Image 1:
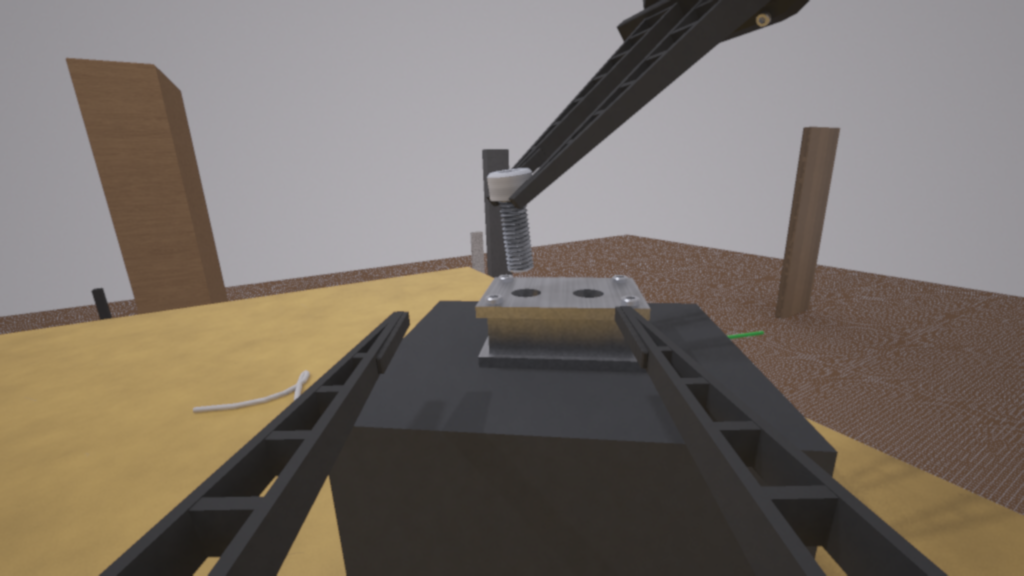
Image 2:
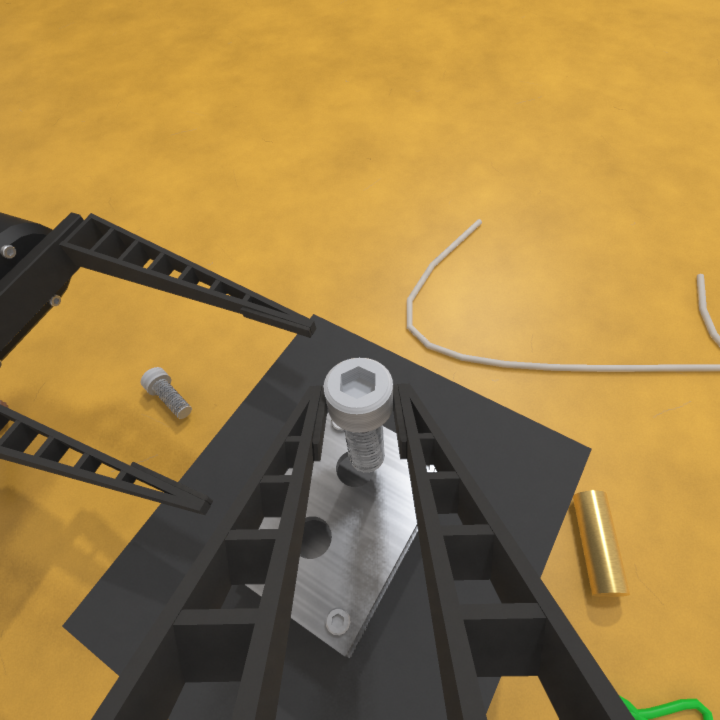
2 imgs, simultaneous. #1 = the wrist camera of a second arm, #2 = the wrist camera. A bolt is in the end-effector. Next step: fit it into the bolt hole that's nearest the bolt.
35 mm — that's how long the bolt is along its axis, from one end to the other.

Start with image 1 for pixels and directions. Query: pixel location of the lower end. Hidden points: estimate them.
(520, 268)
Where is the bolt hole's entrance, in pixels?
(526, 292)
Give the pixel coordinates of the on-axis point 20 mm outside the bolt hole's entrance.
(525, 239)
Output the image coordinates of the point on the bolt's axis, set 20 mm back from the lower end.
(514, 215)
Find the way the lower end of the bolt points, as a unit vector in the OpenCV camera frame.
[0.12, 0.93, 0.34]
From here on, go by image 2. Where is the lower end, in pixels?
(366, 456)
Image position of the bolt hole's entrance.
(355, 468)
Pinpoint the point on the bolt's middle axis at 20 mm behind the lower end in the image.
(362, 418)
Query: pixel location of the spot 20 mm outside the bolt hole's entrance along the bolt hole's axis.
(351, 441)
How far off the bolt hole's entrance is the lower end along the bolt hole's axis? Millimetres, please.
8.5 mm
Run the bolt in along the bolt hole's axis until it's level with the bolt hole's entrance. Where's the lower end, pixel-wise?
(367, 467)
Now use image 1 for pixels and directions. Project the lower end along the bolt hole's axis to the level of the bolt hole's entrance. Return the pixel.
(521, 290)
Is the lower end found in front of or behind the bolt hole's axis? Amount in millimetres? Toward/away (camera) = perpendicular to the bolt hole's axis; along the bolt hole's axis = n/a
3.3 mm behind
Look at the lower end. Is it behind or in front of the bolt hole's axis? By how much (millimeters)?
3.3 mm behind
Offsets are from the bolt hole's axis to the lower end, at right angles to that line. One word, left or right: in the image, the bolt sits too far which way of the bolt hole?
left
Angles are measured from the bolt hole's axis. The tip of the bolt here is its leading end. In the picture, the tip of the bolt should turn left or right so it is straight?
left
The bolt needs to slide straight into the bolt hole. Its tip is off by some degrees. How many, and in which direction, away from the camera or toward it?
4 degrees, away from the camera.
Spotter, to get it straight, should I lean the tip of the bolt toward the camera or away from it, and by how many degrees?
Toward the camera, 4°
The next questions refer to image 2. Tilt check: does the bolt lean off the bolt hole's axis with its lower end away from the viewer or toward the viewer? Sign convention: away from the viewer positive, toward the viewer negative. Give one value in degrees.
-7
